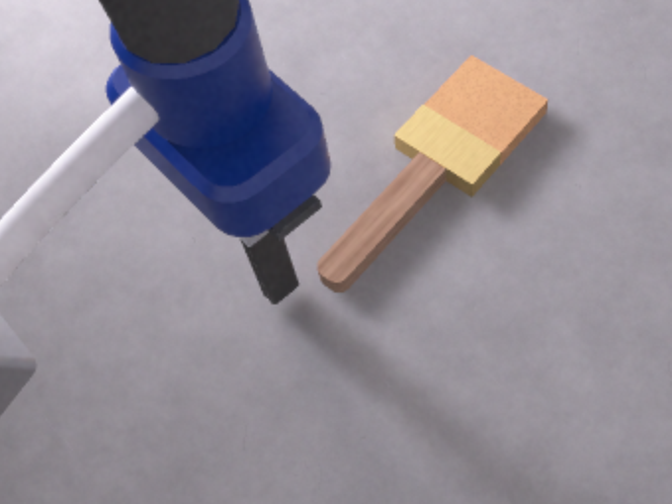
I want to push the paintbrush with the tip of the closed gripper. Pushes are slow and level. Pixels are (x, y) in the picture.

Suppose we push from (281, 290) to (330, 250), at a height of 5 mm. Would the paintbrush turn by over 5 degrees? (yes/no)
no
